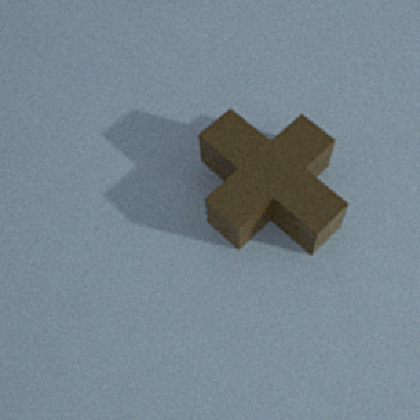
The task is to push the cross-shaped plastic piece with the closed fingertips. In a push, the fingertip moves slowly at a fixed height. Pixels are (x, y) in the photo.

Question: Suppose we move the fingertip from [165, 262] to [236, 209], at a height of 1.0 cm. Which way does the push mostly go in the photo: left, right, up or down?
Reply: right

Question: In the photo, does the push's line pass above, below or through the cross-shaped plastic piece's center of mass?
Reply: Through it

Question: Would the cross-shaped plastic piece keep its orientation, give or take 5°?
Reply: Yes.
